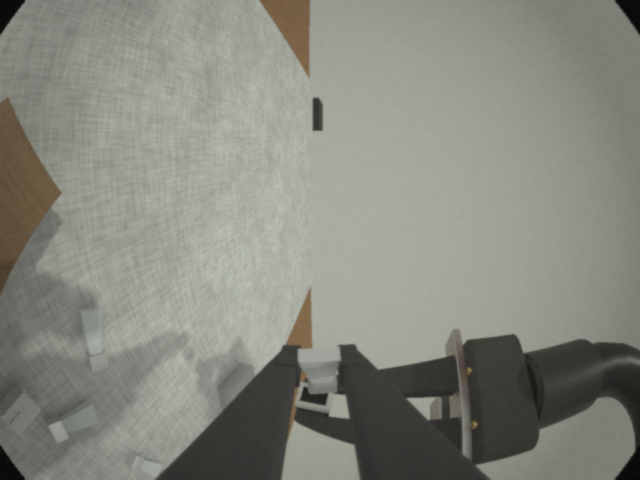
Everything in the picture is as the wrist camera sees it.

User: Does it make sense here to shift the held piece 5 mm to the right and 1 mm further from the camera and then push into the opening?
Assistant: No. That move goes the wrong way. Swing the held piece's tail end 2 degrees to the right, pivoting on its tip. Turn it 14 degrees clockwise, as seen from its tail end. Move the held piece 5 mm to the left and 1 mm further from the camera. Then guide it straight in.
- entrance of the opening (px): [314, 395]
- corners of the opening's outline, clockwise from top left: [303, 386], [329, 390], [325, 405], [299, 400]
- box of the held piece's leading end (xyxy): [309, 379, 336, 394]
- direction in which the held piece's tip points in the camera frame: [0.05, 0.82, 0.58]
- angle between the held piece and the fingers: 54 degrees
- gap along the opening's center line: 21 mm
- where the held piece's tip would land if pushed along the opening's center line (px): [322, 397]
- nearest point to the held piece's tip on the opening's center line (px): [313, 384]
